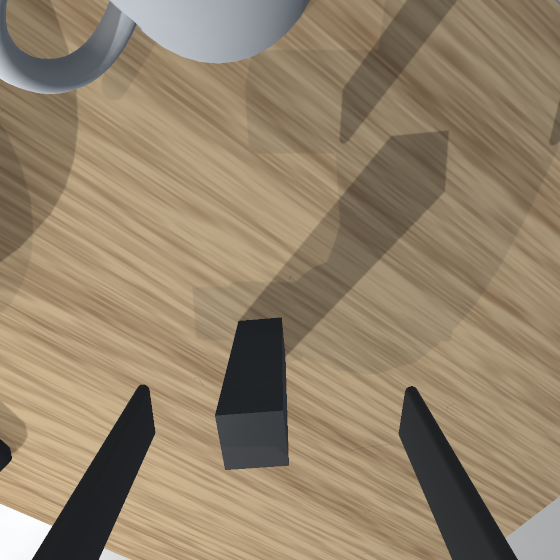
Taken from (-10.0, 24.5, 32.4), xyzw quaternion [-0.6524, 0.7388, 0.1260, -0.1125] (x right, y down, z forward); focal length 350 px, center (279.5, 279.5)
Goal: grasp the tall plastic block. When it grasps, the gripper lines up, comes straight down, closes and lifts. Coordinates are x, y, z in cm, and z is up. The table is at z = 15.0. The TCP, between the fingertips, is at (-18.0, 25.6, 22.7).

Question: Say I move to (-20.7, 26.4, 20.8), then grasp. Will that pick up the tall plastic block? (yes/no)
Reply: yes

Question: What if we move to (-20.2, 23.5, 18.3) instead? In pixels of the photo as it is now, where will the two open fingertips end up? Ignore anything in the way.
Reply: (239, 378) and (416, 380)
